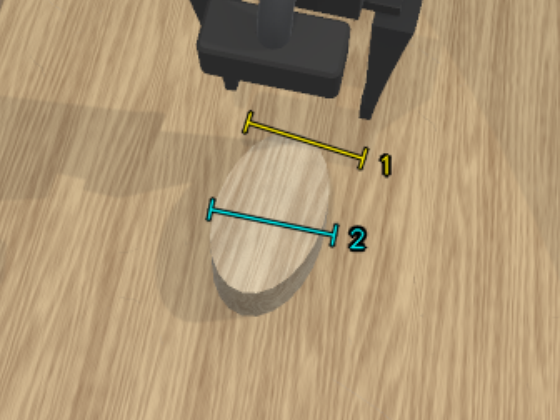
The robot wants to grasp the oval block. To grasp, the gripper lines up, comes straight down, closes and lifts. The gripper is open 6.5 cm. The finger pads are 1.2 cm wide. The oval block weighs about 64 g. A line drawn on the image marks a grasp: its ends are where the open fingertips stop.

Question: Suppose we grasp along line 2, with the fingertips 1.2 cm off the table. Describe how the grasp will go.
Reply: It's held firmly, and lifts cleanly.
